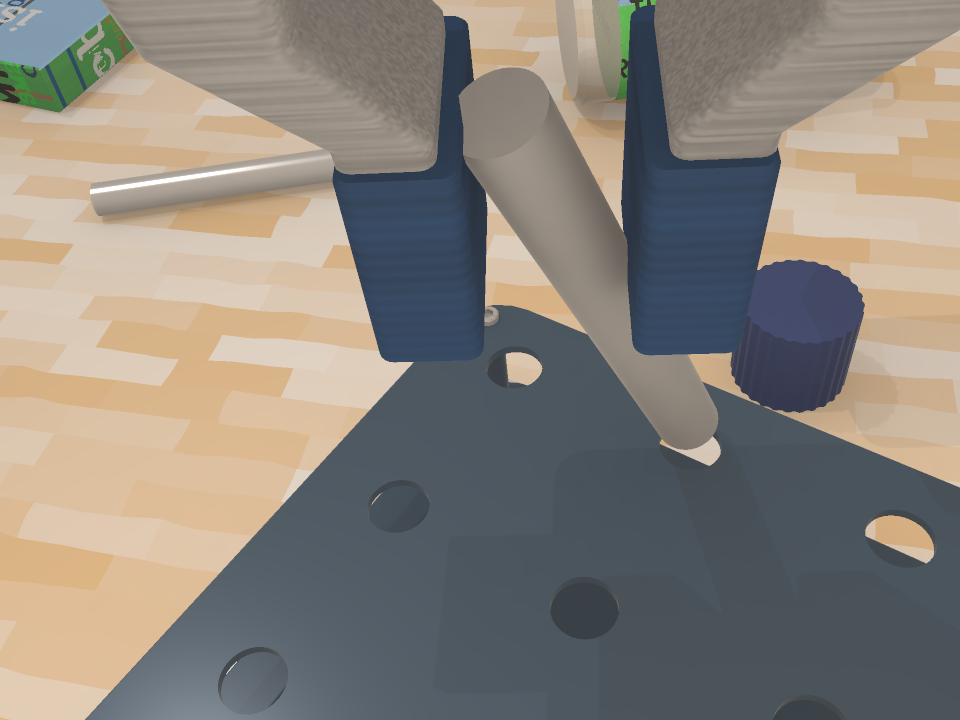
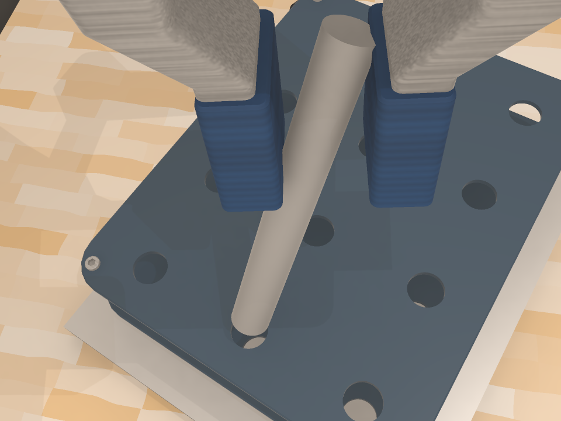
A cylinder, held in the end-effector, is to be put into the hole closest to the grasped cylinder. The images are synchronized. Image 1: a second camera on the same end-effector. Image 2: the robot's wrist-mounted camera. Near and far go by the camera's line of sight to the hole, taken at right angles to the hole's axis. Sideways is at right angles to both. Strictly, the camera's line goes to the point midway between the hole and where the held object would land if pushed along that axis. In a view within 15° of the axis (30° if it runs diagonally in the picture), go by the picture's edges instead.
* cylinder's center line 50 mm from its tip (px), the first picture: [589, 262]
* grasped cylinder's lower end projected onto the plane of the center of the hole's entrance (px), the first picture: [683, 447]
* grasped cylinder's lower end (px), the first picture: [686, 420]
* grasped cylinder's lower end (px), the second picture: [250, 319]

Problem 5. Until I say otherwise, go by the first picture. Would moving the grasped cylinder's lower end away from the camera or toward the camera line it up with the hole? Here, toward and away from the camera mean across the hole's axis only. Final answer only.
away

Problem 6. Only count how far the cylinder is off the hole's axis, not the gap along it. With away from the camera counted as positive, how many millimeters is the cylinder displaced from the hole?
-1 mm
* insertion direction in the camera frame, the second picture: [0.07, 0.48, 0.87]
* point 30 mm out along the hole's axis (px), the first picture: [705, 307]
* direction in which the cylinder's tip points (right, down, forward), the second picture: [-0.24, 0.69, 0.68]
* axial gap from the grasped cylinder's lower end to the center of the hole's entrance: 7 mm
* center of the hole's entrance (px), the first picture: [690, 444]
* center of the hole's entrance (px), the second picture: [249, 329]

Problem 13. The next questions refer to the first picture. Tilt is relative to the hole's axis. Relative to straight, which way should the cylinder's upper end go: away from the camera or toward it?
Its upper end should go away from the camera.

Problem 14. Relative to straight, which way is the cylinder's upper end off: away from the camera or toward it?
Its upper end is off toward the camera.
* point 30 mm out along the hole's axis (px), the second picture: [232, 286]

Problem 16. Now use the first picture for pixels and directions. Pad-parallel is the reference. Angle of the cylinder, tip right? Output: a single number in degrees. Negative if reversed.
18

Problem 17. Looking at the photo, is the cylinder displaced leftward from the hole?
Yes

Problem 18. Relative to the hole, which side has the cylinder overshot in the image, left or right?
Left
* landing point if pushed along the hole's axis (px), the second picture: [253, 327]
